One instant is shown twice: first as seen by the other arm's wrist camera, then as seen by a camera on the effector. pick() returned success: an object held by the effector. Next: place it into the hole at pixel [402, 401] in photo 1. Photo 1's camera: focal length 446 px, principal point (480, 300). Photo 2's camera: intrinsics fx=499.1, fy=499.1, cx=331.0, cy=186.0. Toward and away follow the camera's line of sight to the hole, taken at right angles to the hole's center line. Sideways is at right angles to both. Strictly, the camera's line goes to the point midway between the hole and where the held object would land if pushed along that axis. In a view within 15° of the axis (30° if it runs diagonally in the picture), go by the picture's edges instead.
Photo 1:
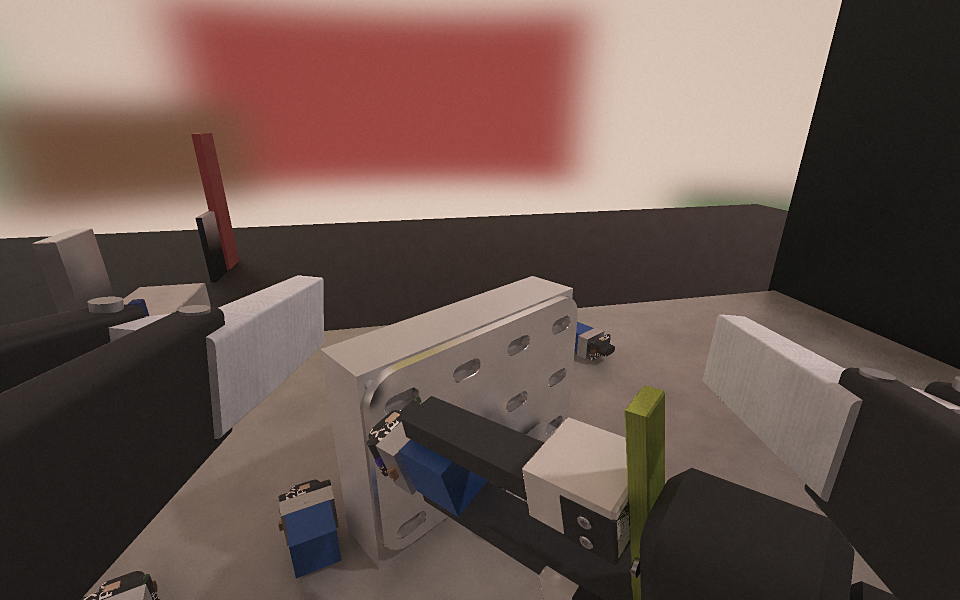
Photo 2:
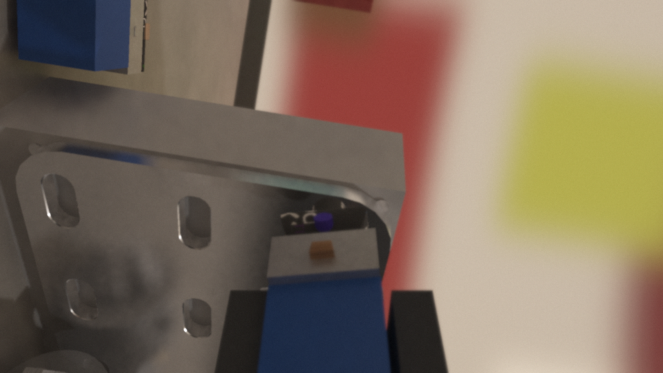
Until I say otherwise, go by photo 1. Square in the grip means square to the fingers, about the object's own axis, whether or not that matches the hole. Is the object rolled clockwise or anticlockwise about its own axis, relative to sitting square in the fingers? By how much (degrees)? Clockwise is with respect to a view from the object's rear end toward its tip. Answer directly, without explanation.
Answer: 7° anticlockwise

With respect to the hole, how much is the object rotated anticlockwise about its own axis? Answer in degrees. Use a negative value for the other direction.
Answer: 14

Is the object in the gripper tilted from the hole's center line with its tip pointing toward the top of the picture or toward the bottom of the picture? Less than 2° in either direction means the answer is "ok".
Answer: Down

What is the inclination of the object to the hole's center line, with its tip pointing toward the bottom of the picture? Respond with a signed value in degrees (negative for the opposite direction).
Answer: 8

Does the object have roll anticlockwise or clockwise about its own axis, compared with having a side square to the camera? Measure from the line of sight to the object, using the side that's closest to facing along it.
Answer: Clockwise

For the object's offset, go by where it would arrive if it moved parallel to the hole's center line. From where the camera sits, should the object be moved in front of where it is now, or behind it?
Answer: behind

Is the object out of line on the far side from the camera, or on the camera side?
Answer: On the camera side, 10.1 mm.

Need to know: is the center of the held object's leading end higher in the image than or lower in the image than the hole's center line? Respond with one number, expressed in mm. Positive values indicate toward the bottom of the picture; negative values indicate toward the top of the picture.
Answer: 15.1

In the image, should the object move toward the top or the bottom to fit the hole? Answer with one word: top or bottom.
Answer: top
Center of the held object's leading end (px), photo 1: (384, 426)
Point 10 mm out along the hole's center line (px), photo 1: (413, 409)
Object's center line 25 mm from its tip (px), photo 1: (417, 444)
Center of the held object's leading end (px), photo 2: (331, 222)
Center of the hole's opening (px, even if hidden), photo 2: (328, 245)
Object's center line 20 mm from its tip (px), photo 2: (331, 275)
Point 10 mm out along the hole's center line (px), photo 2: (325, 266)
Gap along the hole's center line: 10.9 mm
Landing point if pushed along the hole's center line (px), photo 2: (334, 201)
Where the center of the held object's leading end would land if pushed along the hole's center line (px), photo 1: (373, 416)
